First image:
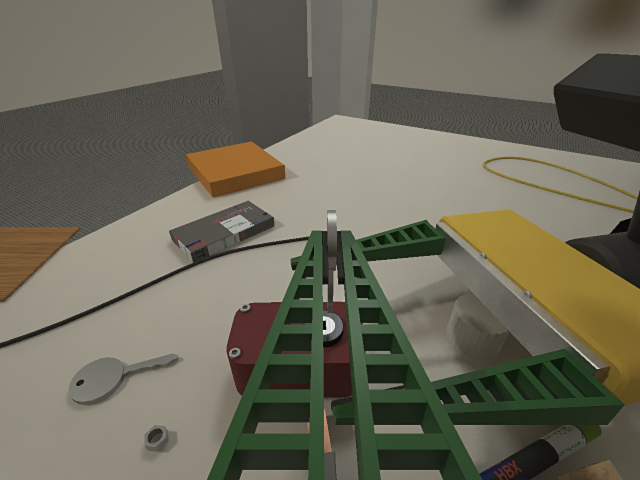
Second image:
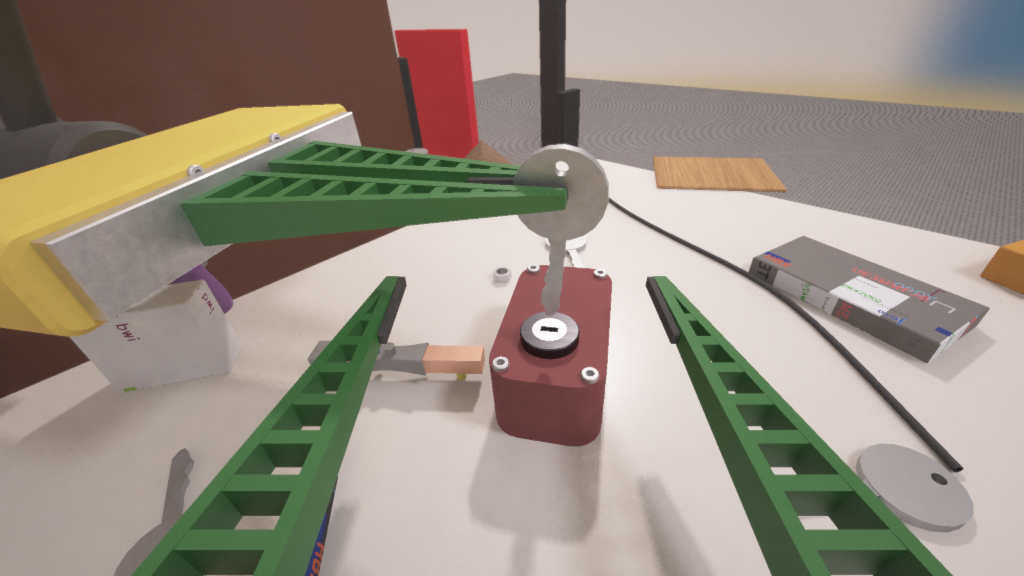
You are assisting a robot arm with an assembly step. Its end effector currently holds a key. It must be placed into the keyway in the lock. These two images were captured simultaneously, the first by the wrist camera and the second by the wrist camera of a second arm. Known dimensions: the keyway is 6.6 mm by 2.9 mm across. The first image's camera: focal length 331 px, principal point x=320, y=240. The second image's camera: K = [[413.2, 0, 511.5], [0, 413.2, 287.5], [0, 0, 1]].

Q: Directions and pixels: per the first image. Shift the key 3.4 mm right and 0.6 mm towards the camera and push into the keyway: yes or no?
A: No. That move goes the wrong way. Tilt the key's tail end 4° towards the camera, pivoting on its tip. Move the key 3.4 mm left and 0.6 mm towards the camera. Then slide it straight in.

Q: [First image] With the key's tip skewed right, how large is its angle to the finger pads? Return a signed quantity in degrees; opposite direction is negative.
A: 0
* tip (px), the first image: x=330, y=311
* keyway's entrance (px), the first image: x=323, y=325
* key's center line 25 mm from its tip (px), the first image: x=330, y=272
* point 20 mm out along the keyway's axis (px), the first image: x=323, y=298
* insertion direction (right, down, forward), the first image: [0.00, 0.81, 0.58]
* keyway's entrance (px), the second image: x=549, y=329
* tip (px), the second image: x=549, y=313
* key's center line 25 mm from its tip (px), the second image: x=554, y=250
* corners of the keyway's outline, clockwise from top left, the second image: x=541, y=325, x=559, y=327, x=557, y=332, x=539, y=330
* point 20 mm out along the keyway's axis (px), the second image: x=549, y=283
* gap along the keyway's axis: 10.1 mm
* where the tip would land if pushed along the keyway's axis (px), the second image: x=549, y=335
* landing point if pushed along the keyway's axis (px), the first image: x=329, y=324
